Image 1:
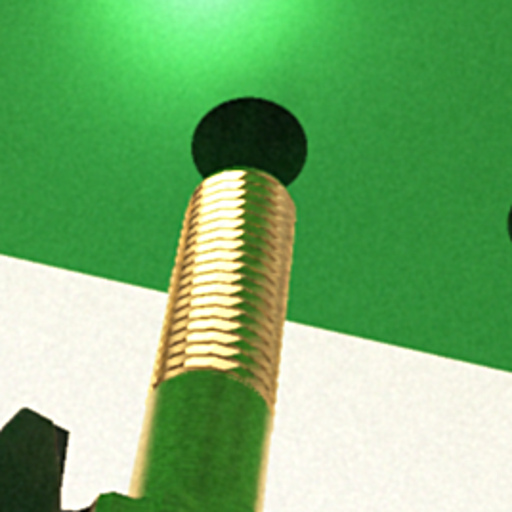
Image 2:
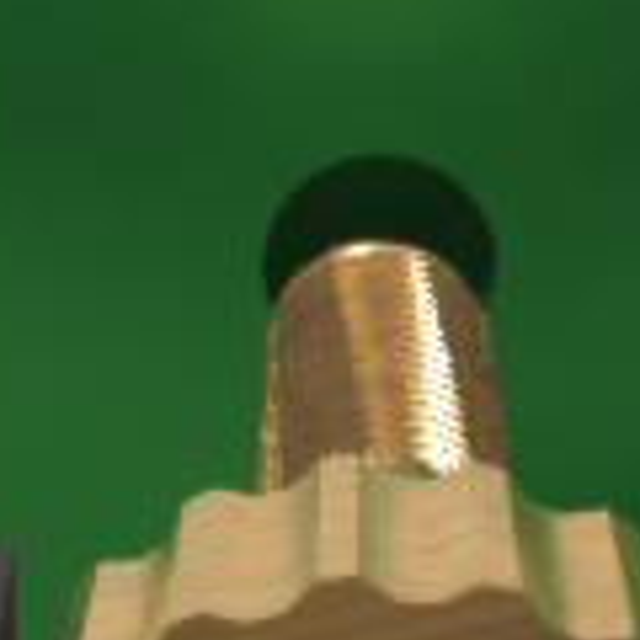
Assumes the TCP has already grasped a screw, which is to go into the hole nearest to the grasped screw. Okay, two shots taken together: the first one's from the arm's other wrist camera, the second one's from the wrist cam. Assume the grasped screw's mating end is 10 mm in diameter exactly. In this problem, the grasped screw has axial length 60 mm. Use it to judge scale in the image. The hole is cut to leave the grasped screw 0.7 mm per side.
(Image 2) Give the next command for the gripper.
It's lined up and straight, so guide it straight in.
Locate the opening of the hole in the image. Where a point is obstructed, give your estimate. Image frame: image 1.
(248,149)
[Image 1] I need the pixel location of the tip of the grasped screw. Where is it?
(241,211)
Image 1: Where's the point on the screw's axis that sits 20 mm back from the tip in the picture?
(220,342)
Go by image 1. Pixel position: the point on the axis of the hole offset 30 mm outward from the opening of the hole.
(221,330)
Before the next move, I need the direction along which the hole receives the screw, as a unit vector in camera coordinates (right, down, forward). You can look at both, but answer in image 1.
[0.22, -0.62, 0.75]
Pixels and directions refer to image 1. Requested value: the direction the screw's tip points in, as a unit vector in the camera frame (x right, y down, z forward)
[0.22, -0.63, 0.75]
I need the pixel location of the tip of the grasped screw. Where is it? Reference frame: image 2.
(378,343)
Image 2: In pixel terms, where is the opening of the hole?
(379,267)
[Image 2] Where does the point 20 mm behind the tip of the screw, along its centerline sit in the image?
(381,492)
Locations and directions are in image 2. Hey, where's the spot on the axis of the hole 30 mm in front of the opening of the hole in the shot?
(383,476)
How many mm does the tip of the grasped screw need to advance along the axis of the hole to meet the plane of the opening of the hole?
12 mm
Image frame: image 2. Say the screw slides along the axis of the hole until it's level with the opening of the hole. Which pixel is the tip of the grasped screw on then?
(377,272)
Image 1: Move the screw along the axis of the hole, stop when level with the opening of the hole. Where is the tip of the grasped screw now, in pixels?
(250,147)
